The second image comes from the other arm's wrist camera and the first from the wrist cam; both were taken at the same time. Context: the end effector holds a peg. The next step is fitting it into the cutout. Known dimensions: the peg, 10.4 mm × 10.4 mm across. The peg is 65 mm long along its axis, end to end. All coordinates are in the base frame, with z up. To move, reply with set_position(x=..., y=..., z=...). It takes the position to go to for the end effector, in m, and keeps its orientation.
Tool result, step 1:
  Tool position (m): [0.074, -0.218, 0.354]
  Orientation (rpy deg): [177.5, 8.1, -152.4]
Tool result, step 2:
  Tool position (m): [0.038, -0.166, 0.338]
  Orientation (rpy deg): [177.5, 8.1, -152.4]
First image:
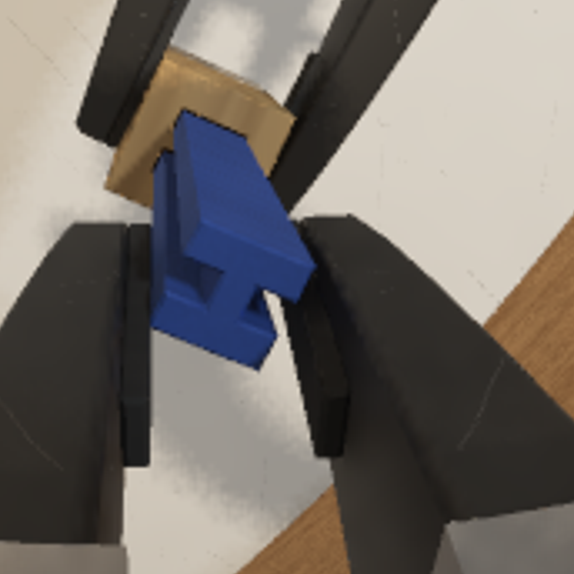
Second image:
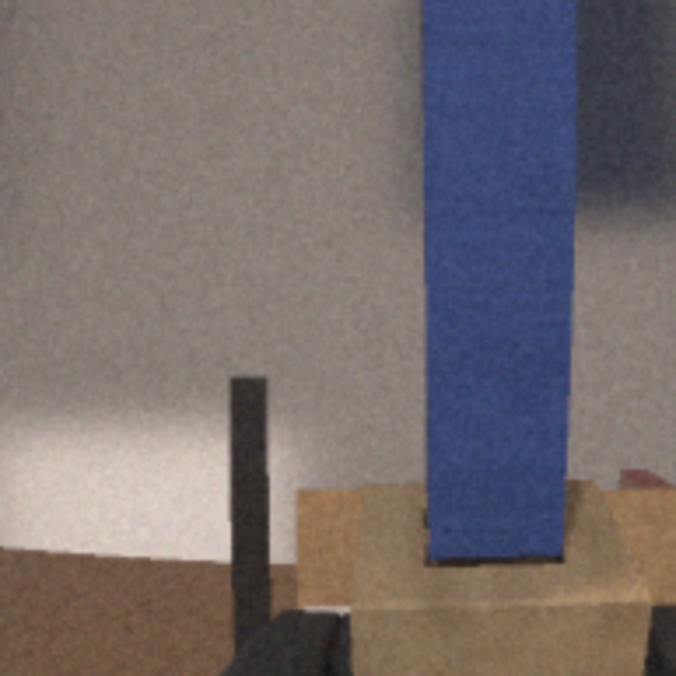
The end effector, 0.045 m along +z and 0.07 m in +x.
set_position(x=0.108, y=-0.166, z=0.383)
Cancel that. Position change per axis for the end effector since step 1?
[-0.036, 0.052, -0.016]
